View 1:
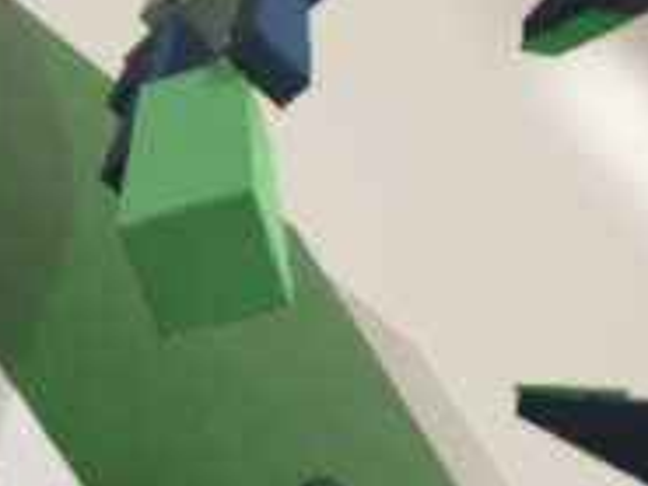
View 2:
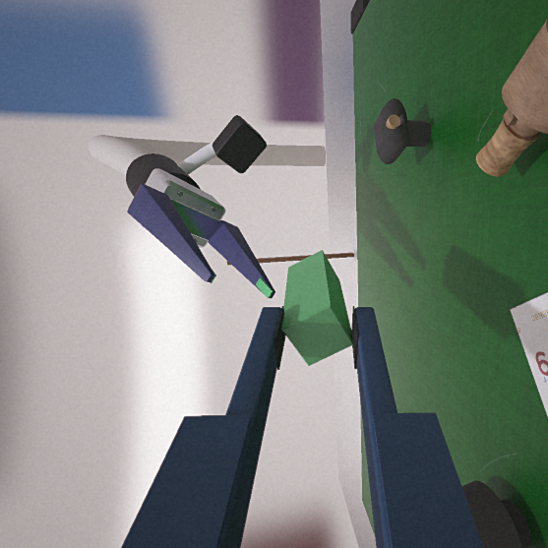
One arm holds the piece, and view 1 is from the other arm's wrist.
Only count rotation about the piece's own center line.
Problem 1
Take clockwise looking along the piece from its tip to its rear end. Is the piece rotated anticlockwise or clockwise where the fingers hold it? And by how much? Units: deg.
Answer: 28.2° clockwise

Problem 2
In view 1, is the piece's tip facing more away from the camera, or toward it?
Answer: toward

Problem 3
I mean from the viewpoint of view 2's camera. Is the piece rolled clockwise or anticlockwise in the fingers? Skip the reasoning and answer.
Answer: anticlockwise

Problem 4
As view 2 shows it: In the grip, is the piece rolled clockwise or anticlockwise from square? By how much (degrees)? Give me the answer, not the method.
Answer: 28.2° anticlockwise
